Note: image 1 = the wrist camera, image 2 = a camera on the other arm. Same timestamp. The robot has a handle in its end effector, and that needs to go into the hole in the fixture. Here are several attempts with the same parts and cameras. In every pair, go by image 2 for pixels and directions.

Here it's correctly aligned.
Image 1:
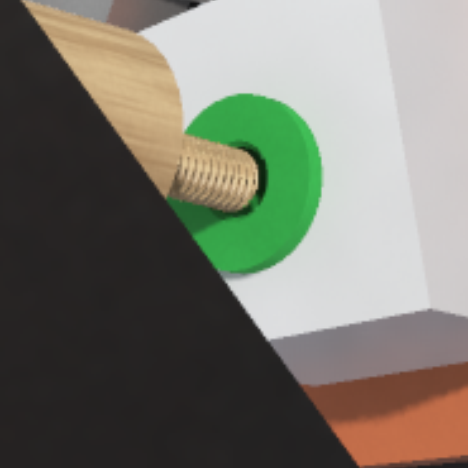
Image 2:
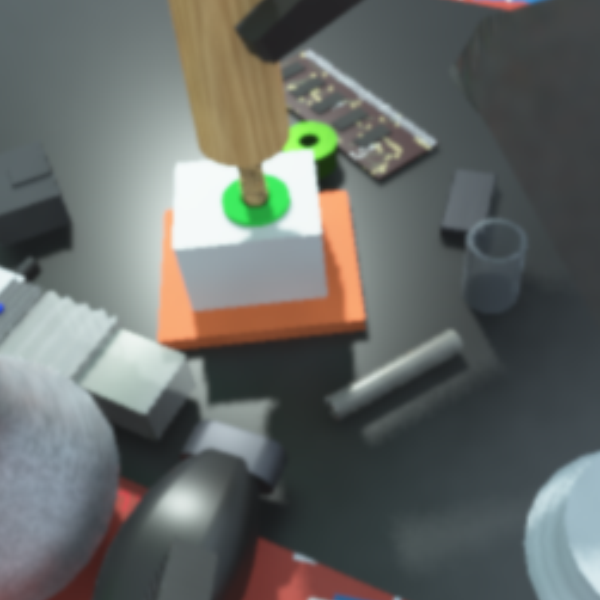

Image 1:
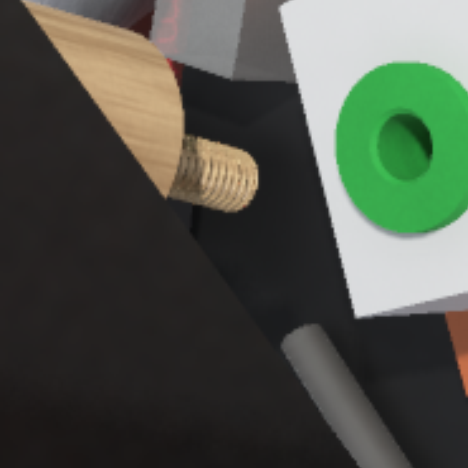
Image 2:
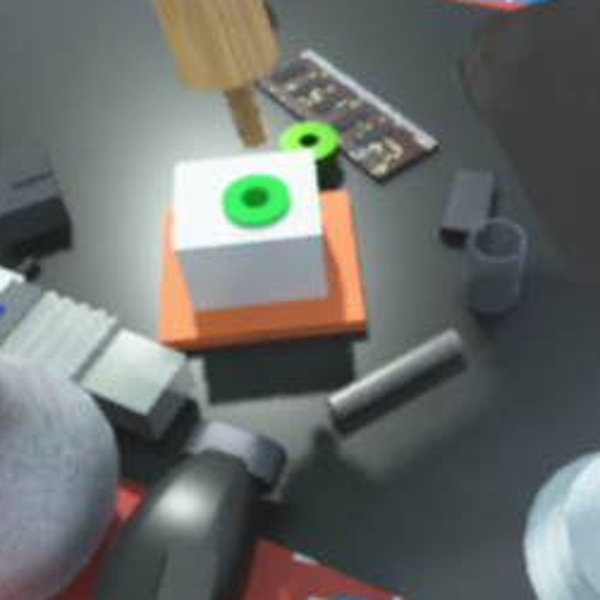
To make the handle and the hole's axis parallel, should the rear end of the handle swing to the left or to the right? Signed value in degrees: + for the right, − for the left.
8

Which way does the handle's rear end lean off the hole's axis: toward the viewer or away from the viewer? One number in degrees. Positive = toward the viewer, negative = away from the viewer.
-10

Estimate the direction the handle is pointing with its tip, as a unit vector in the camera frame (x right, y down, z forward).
[0.23, 0.70, 0.67]

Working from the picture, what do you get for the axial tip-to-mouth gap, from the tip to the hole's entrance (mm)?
25.0

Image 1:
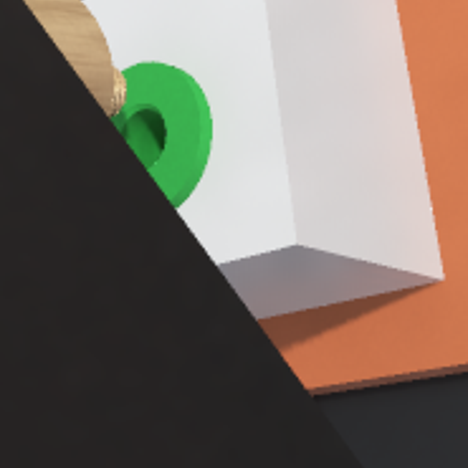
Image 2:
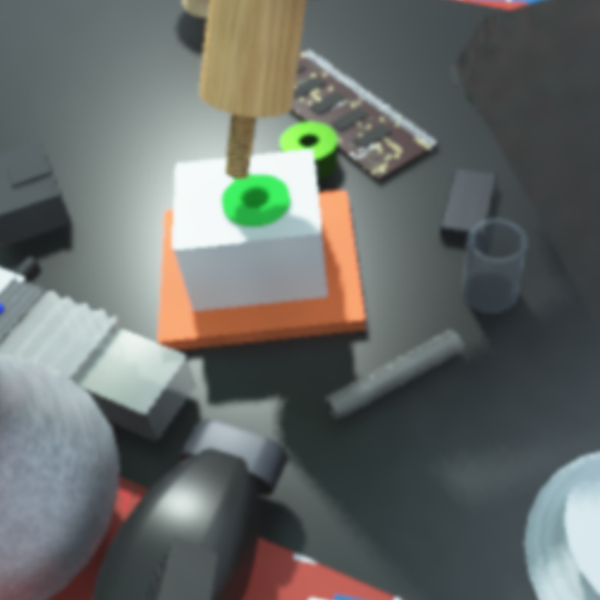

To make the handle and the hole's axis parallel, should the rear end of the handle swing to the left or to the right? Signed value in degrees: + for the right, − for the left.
-17

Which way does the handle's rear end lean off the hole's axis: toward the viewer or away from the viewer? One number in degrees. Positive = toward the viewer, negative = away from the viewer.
-15

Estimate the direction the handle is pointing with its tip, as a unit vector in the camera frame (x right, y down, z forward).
[-0.18, 0.81, 0.56]

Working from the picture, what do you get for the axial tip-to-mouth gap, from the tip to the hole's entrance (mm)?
8.4

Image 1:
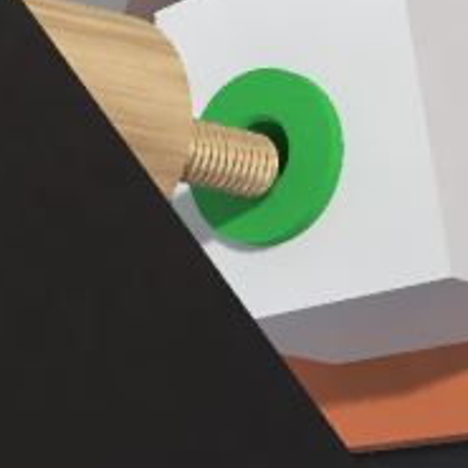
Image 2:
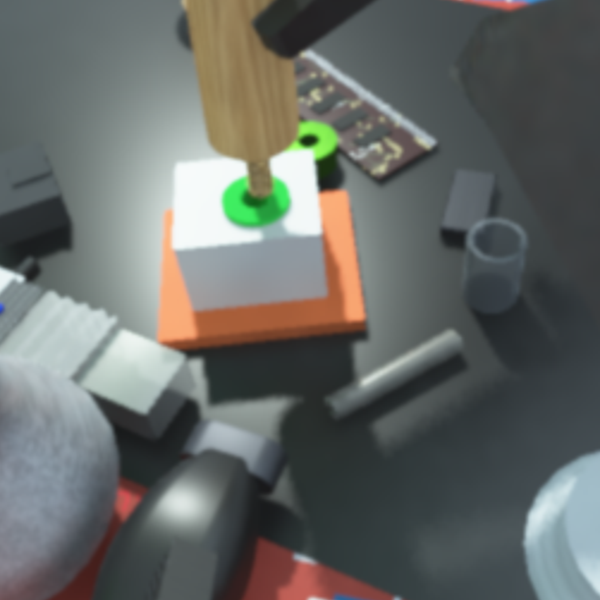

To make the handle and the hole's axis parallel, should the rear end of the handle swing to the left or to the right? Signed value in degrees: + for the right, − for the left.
-2

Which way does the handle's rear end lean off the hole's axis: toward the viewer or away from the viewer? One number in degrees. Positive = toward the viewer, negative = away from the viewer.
3

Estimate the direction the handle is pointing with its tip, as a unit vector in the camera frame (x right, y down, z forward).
[0.03, 0.58, 0.82]

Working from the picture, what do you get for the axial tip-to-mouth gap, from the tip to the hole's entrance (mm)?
2.1
